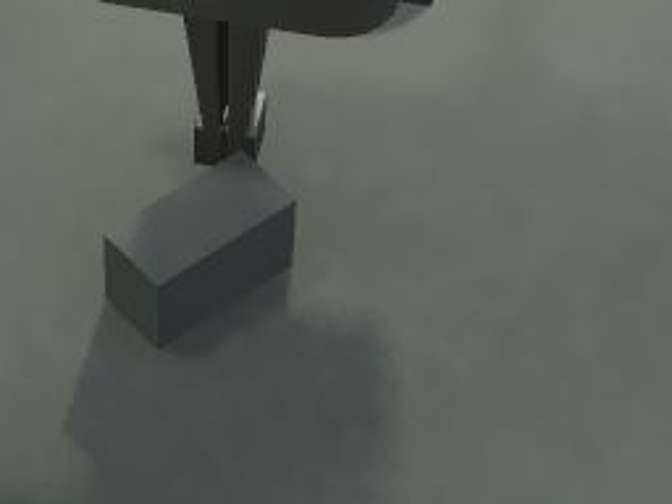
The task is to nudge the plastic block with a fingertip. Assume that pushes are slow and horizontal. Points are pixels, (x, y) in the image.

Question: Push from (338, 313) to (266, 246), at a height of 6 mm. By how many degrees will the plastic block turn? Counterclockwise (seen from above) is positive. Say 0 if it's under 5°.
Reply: 28
